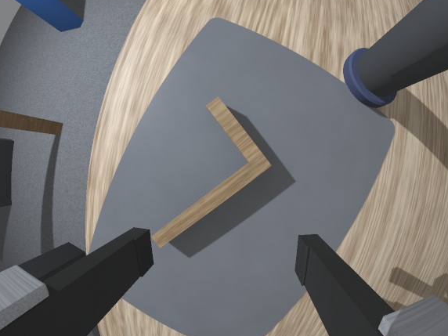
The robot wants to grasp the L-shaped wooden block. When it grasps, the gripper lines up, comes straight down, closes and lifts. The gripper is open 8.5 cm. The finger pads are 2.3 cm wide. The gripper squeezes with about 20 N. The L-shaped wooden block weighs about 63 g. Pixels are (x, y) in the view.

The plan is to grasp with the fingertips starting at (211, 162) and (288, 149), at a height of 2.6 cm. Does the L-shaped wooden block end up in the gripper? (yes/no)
no
